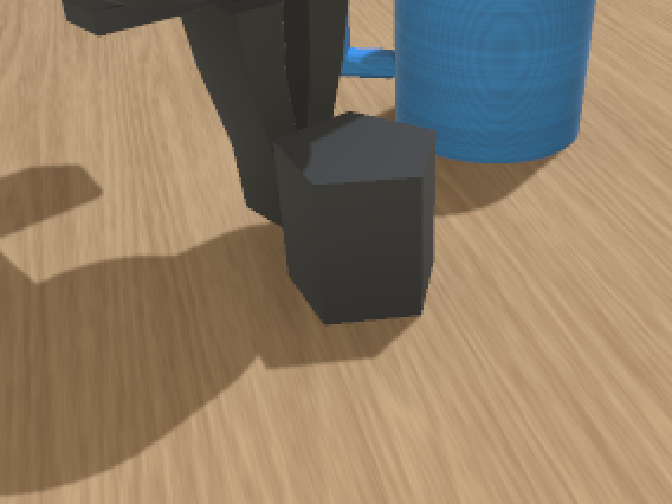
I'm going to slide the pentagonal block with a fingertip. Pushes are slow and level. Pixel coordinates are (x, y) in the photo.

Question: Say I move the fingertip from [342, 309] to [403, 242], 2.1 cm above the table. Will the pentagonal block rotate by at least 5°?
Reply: Yes.
